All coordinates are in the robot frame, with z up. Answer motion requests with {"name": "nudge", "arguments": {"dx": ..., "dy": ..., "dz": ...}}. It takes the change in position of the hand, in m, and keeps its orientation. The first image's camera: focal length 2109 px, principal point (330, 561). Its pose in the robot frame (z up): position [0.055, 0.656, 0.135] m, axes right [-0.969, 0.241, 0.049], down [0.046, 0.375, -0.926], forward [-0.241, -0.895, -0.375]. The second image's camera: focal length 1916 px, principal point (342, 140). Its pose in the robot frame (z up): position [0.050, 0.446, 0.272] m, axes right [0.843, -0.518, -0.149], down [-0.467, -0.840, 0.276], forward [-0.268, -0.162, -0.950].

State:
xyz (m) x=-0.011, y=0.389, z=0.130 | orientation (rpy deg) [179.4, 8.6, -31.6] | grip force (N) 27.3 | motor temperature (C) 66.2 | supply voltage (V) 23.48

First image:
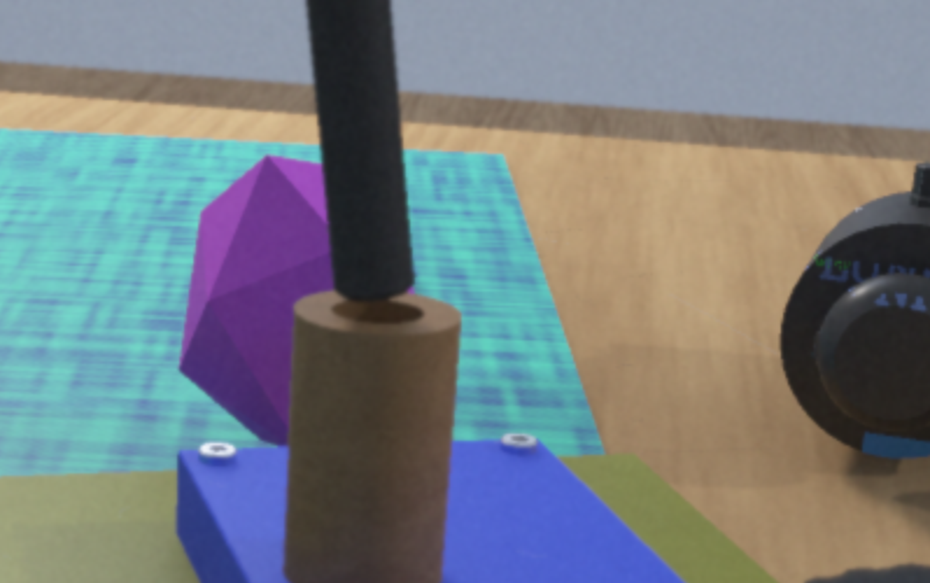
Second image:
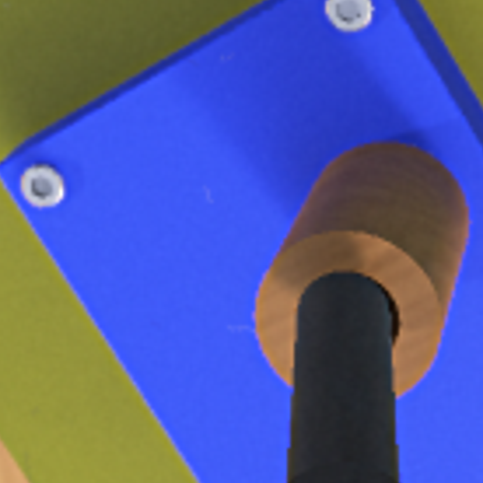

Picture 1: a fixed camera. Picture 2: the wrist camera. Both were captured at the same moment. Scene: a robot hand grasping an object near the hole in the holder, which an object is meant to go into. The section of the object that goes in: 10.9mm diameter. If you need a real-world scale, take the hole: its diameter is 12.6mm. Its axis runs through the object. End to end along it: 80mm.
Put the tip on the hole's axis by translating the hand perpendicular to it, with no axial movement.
{"name": "nudge", "arguments": {"dx": -0.001, "dy": -0.002, "dz": 0.000}}
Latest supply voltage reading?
23.48 V
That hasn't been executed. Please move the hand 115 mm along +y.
{"name": "nudge", "arguments": {"dx": 0.000, "dy": 0.115, "dz": 0.000}}
